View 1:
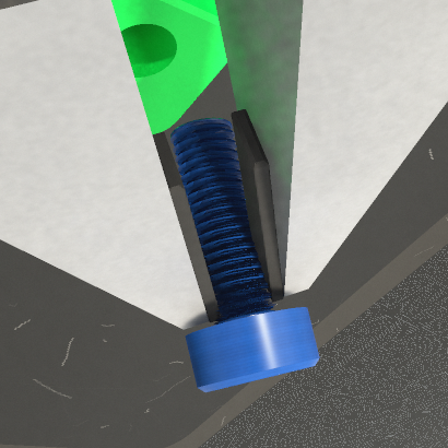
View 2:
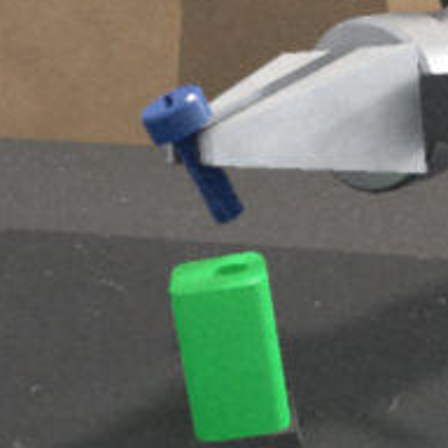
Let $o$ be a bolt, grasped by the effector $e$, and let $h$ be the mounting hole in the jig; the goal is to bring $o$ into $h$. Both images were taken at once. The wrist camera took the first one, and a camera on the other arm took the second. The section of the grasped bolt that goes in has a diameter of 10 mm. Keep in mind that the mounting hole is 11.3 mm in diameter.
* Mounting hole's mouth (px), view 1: (142, 51)
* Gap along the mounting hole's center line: 17.3 mm
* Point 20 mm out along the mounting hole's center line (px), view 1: (177, 149)
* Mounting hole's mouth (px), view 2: (230, 269)
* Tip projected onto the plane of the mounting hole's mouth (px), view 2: (239, 271)
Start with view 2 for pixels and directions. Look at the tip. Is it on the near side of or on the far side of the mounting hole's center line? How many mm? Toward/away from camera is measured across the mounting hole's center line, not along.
3.6 mm to the near side
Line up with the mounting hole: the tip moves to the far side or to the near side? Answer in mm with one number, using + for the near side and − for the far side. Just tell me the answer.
-3.6
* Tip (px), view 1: (201, 129)
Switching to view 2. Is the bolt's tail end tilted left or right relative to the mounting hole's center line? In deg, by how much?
18 deg left
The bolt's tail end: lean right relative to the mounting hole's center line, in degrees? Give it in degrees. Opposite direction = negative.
-18
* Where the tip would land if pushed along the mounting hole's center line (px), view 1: (170, 46)
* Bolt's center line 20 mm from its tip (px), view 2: (199, 159)
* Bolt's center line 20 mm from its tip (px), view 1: (230, 254)
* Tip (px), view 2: (230, 216)
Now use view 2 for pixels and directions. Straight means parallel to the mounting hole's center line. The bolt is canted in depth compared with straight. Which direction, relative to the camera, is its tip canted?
Away from the camera
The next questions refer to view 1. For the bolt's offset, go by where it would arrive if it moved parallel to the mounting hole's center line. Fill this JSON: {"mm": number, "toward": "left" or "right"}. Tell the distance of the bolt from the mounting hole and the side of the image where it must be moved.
{"mm": 4.4, "toward": "left"}
